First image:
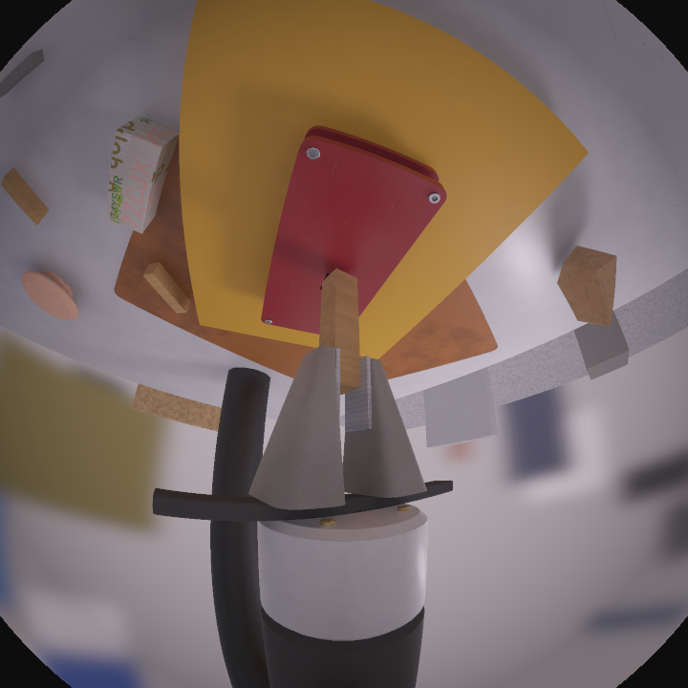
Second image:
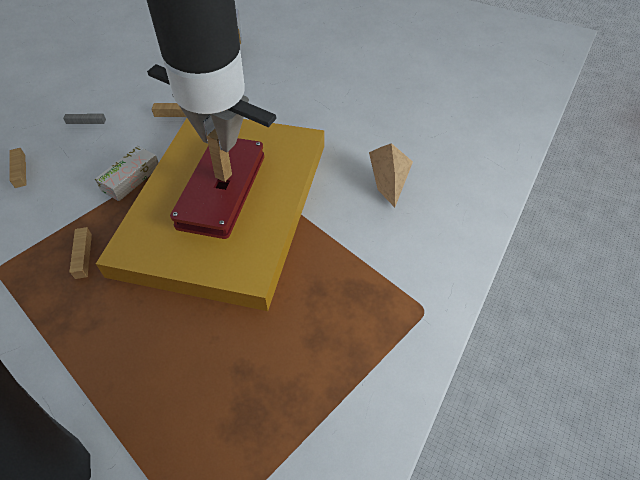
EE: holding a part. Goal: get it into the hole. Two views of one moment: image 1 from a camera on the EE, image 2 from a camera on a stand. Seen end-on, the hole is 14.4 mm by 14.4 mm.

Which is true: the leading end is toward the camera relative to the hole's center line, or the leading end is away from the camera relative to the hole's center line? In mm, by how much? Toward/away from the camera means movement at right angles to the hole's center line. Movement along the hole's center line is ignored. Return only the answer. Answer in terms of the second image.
away, 7.8 mm
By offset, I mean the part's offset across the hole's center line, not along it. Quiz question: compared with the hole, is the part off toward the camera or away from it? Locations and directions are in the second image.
Away from it
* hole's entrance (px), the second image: [221, 184]
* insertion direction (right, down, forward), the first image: [0.03, -0.88, 0.47]
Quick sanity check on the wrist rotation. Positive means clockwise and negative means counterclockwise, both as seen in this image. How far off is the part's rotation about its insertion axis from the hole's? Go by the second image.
16°
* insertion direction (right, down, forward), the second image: [0.02, 0.60, 0.80]
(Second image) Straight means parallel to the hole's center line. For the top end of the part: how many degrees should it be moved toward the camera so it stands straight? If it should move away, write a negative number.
-2°
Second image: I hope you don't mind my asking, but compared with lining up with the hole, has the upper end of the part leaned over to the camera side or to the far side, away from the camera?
Camera side
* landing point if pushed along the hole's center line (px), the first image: [339, 274]
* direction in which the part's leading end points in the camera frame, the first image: [0.00, -0.89, 0.45]
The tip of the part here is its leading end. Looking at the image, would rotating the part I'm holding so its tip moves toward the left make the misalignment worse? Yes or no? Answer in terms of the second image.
Yes
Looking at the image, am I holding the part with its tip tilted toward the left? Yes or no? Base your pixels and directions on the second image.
Yes
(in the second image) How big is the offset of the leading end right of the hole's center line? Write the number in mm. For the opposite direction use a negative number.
3.8
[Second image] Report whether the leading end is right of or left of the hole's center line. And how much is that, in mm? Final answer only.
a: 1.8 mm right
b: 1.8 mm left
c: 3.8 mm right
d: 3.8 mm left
c
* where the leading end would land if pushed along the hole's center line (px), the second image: [224, 178]
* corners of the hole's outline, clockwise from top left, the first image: [327, 273], [352, 279], [343, 294], [319, 289]
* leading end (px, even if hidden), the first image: [339, 279]
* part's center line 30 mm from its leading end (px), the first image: [339, 328]
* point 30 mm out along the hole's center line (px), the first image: [332, 330]
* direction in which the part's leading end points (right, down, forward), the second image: [-0.02, 0.59, 0.81]
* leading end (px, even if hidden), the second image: [223, 176]
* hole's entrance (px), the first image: [335, 284]
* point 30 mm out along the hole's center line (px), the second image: [217, 163]
